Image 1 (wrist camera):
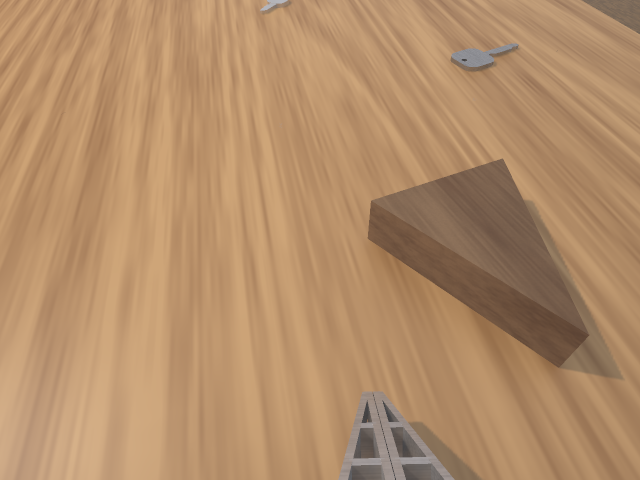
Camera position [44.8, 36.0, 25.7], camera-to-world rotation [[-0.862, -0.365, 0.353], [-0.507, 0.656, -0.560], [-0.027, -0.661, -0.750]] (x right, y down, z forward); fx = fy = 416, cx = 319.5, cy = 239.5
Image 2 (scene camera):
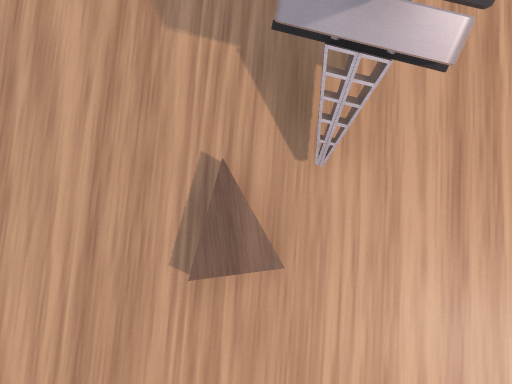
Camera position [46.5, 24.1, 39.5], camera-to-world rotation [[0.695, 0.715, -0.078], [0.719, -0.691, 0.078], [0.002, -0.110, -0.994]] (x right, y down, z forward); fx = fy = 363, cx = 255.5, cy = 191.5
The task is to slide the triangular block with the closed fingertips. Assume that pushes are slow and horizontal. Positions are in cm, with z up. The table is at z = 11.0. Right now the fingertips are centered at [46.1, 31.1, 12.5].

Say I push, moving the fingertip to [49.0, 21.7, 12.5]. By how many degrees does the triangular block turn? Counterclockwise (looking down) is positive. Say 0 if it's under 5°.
-31
